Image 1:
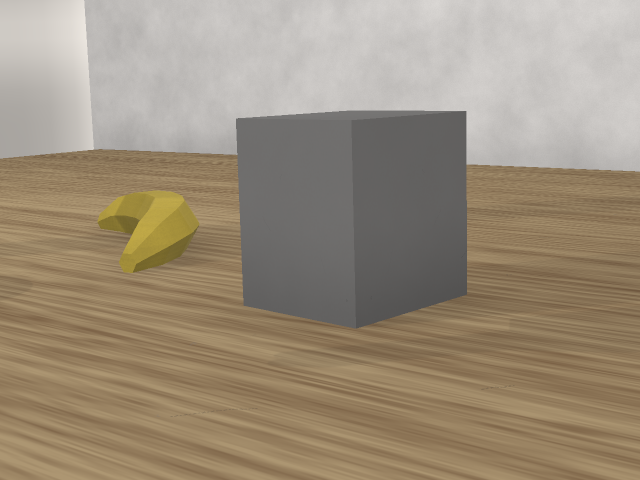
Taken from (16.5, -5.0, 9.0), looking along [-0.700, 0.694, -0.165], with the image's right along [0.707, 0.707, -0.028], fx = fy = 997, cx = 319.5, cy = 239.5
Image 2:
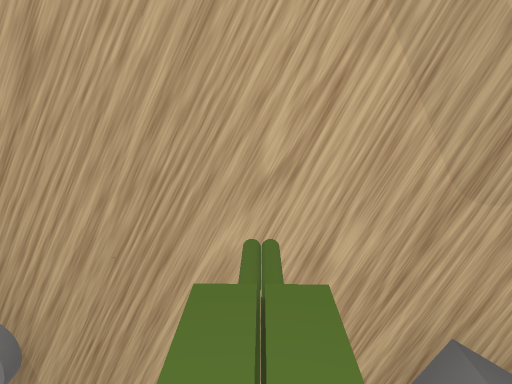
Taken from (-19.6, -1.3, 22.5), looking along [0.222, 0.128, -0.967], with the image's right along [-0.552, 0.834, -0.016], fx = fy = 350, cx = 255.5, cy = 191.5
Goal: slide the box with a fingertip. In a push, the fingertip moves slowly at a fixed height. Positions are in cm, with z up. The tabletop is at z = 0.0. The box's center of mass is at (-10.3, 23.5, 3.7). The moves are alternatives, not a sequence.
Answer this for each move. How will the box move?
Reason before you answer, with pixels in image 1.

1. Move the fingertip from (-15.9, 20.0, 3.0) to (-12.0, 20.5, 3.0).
Center of mass: (354, 208)
Path: (196, 224) to (270, 231)
Looking along the push, its line passes 2.7 cm right of the center of mass.
Pushing on the right turns it counterclockwise.
Answer: It slides, and turns counterclockwise by about 25° (seen from above).

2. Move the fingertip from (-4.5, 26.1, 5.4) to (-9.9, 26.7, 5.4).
Center of mass: (354, 208)
Path: (515, 168) to (414, 160)
Looking along the push, its line passes 3.3 cm right of the center of mass.
Pushing on the right turns it counterclockwise.
Answer: It slides, and turns counterclockwise by about 35° (seen from above).
